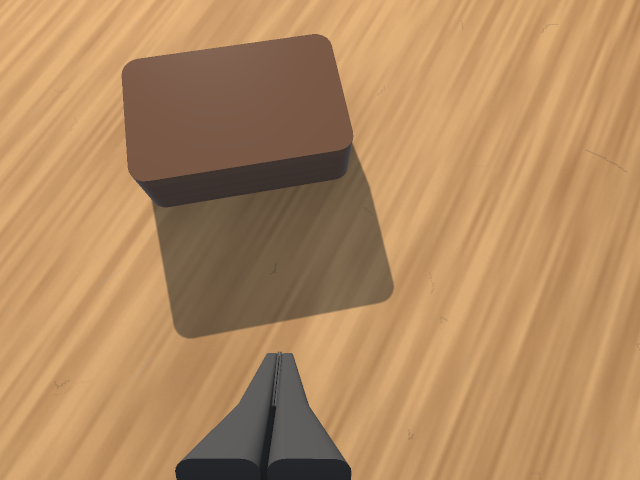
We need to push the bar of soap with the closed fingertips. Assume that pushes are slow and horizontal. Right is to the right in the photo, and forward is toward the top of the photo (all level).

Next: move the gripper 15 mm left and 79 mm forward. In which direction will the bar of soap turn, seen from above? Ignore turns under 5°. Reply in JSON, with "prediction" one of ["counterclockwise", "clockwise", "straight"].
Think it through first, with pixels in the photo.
The push goes from (280, 368) to (245, 152).
In the photo, it goes mostly up.
The center of mass is at (240, 121).
The push's line passes through the center of mass.
Pushing up, through the center of mass, slides it with almost no turn.
Answer: {"prediction": "straight"}

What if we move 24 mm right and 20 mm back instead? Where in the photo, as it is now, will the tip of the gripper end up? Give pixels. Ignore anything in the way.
(354, 436)
